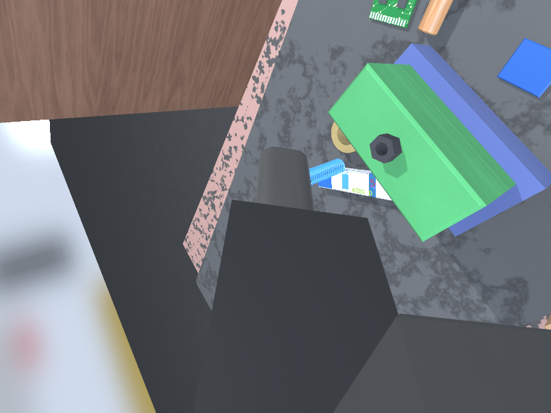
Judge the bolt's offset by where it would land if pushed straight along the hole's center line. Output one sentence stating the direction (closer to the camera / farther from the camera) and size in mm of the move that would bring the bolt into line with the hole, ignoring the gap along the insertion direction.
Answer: Move it 3.0 mm farther from the camera.
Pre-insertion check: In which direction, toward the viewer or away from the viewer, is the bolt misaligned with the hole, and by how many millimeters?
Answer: Toward the viewer, 3.0 mm
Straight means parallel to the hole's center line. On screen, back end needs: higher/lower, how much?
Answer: Higher, 4°
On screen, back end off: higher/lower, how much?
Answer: Lower, 4°
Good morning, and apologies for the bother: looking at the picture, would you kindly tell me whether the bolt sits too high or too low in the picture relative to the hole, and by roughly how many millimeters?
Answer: Too low, by 2.2 mm
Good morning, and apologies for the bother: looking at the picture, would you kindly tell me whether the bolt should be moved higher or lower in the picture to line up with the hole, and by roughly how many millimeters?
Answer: Higher, by 2.2 mm
